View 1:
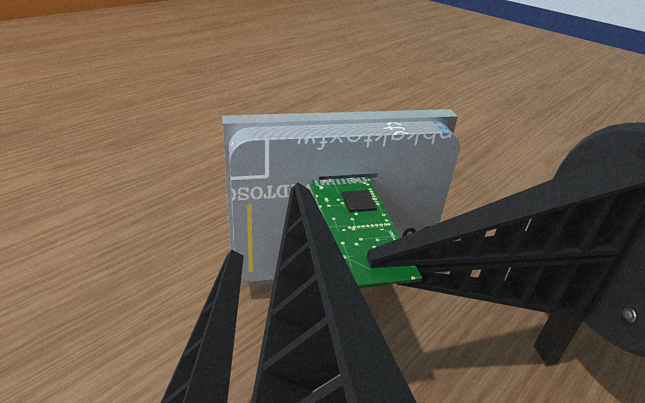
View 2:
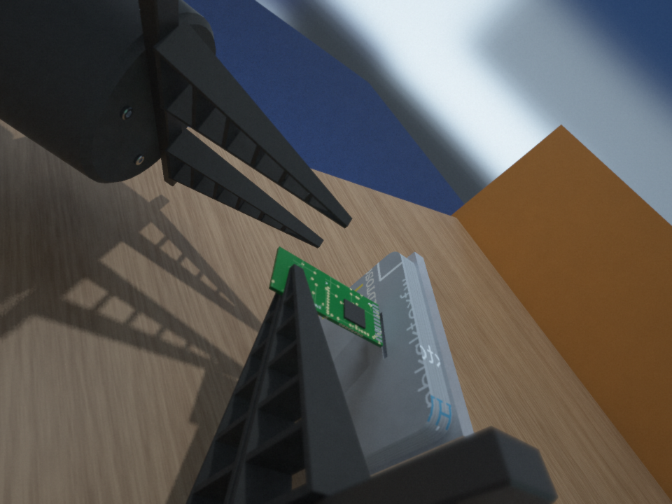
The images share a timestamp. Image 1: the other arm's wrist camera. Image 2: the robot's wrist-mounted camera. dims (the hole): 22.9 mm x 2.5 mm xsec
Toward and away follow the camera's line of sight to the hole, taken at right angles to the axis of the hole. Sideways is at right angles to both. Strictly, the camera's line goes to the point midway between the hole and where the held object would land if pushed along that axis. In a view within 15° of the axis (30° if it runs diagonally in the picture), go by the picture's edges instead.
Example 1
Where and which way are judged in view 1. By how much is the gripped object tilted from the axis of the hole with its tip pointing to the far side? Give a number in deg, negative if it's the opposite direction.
0

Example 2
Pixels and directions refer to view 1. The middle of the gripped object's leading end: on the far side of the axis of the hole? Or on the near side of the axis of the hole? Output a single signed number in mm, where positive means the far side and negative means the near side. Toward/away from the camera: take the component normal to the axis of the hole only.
-1.9

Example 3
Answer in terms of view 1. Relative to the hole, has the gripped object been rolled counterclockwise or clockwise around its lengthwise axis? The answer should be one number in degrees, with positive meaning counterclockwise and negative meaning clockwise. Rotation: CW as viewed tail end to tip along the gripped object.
0

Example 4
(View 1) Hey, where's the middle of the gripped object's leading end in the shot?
[339, 180]

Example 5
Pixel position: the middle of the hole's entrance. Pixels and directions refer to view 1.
[348, 177]

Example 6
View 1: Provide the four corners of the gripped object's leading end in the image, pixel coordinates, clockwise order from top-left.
[310, 179], [368, 176], [367, 180], [309, 183]

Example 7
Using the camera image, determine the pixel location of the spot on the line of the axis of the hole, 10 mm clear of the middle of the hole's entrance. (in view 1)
[356, 193]

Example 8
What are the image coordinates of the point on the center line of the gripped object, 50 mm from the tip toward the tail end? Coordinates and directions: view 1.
[381, 276]

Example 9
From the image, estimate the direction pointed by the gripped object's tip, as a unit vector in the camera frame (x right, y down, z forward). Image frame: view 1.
[-0.21, -0.58, 0.79]

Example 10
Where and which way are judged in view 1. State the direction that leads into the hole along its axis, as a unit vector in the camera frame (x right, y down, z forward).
[-0.21, -0.58, 0.79]

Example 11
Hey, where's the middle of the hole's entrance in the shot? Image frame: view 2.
[382, 334]

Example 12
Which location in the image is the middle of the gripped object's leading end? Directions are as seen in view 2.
[379, 325]

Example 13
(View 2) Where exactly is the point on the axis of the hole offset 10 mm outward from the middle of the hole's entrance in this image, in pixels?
[364, 324]

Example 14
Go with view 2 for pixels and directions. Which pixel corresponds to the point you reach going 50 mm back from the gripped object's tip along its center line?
[280, 269]

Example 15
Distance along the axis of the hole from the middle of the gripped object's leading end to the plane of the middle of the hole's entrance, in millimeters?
1.3 mm

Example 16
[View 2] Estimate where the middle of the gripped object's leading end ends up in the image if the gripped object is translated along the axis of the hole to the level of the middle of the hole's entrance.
[381, 326]

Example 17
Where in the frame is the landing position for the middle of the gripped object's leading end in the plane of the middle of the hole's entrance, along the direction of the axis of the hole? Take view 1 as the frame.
[338, 178]

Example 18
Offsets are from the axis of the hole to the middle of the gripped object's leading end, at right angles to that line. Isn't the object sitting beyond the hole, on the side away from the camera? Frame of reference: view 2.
Yes
